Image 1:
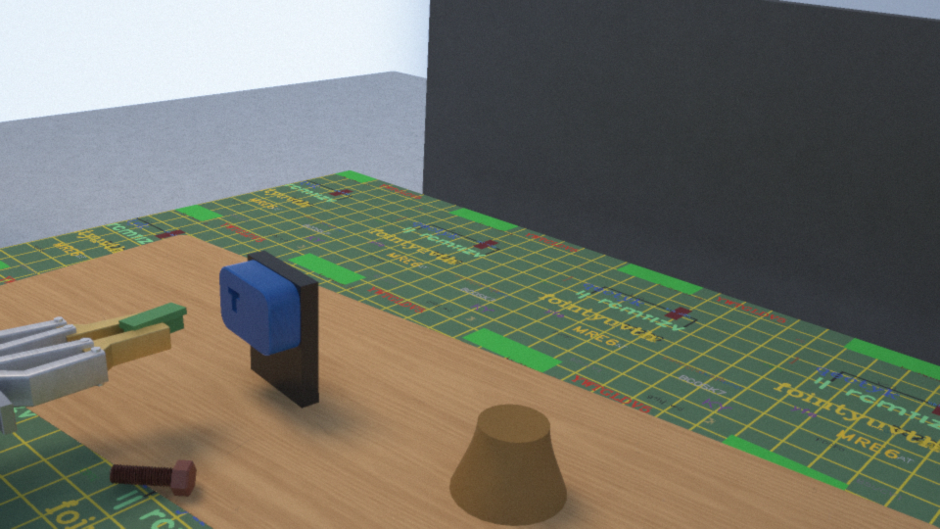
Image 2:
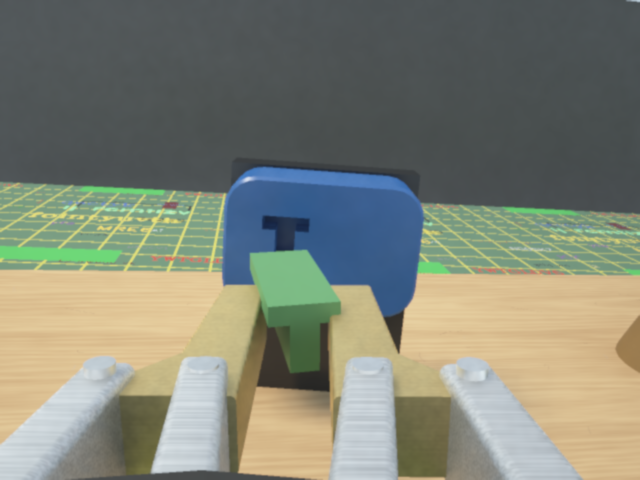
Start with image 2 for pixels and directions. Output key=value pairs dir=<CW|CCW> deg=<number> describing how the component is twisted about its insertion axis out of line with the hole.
dir=CCW deg=4
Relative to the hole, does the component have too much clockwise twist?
No.
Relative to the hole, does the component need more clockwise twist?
Yes.
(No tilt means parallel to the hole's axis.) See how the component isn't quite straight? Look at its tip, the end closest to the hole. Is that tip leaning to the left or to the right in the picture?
Left
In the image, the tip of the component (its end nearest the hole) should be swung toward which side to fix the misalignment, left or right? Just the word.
right
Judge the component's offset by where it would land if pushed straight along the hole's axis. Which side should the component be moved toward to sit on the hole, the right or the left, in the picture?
left
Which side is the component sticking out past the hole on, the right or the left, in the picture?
right
